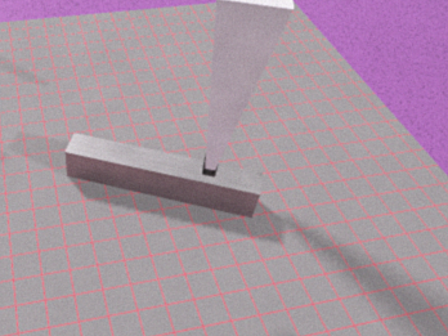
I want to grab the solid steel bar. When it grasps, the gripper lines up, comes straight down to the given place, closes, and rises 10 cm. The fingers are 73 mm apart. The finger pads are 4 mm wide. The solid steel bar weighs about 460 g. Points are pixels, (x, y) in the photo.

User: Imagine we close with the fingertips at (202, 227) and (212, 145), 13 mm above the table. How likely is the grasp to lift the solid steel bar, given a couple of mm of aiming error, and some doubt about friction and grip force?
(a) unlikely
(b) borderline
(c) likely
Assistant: c
